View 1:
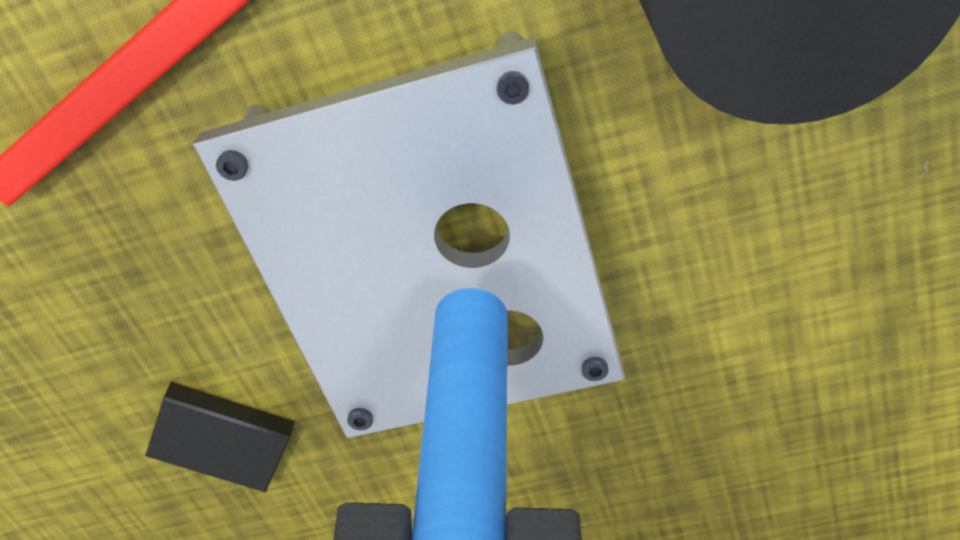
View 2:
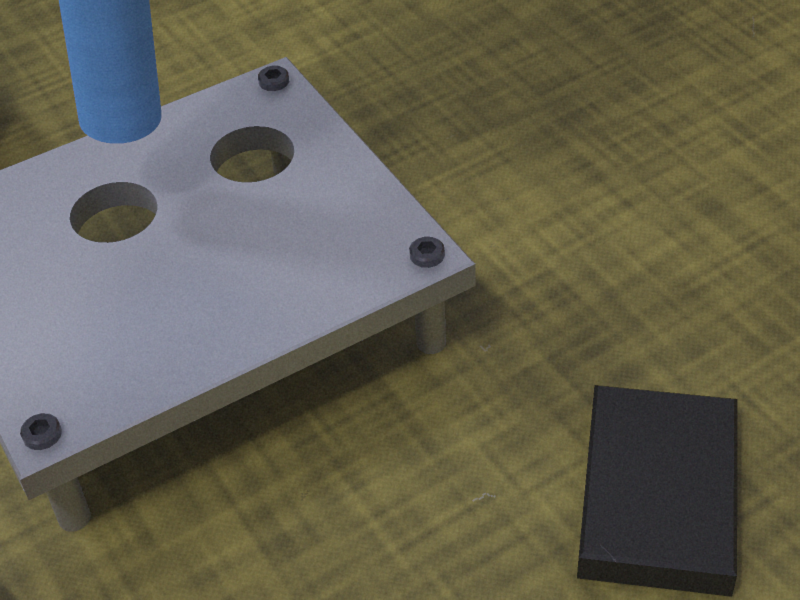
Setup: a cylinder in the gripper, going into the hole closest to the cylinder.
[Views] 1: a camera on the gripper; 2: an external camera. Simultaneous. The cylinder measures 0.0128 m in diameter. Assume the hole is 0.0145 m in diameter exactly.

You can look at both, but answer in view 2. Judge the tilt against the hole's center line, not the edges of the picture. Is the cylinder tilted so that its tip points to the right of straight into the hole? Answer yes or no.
no
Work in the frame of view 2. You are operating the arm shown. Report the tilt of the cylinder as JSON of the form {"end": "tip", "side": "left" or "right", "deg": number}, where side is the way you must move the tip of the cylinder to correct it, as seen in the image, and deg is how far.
{"end": "tip", "side": "right", "deg": 4.8}
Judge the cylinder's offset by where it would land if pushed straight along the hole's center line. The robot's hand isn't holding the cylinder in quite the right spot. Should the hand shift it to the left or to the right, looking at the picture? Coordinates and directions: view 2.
It should shift it to the left.
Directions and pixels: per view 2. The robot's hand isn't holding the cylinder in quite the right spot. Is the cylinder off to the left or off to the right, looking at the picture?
It's off to the right.
